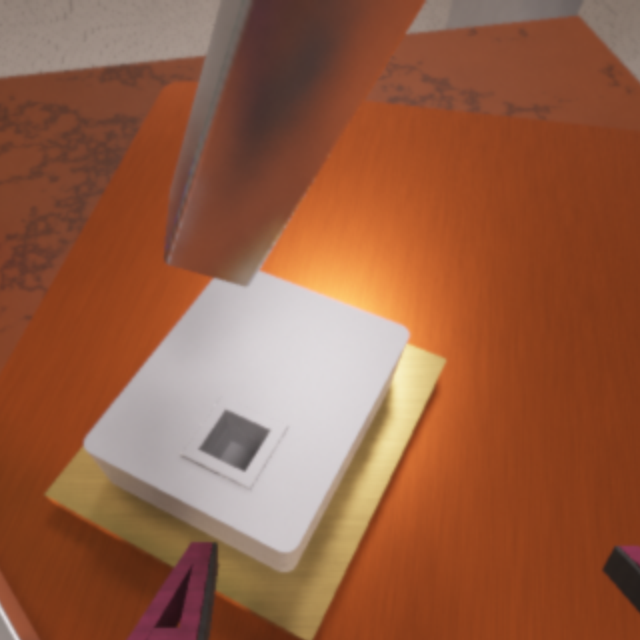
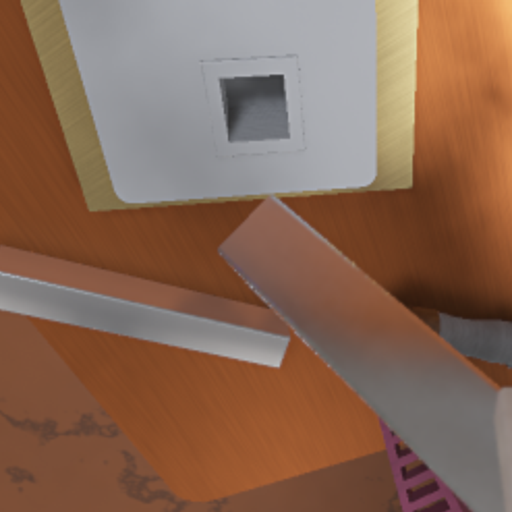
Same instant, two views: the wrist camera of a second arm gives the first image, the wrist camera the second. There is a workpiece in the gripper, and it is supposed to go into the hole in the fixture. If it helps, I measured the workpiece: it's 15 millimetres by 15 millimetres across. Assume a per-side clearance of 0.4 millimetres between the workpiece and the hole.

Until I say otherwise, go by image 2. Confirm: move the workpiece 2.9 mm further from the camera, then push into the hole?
No. Tilt the workpiece's tail end 27 degrees to the left and 3 degrees further from the camera, pivoting on its tip. Roll it 29 degrees clockwise, as seen from its tail end. Then make that move, and slide it straight in.
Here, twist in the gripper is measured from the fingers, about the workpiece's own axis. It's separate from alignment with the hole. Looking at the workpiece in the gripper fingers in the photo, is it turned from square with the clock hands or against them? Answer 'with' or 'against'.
against
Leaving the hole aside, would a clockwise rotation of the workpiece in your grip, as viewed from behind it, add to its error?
No
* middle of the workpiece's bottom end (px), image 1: [210, 237]
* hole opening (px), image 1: [235, 439]
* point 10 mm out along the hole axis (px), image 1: [231, 421]
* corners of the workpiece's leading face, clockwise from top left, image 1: [170, 185], [253, 215], [250, 288], [162, 263]
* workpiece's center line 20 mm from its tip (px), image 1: [252, 138]
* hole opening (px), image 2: [255, 109]
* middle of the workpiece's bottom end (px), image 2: [265, 246]
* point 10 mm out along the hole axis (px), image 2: [257, 128]
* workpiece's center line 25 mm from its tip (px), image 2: [333, 310]
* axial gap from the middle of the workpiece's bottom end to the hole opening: 65.1 mm
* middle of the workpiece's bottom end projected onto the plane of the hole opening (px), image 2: [254, 97]
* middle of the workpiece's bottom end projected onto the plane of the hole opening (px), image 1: [240, 432]
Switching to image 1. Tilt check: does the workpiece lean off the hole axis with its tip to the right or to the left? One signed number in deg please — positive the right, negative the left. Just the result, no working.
-22
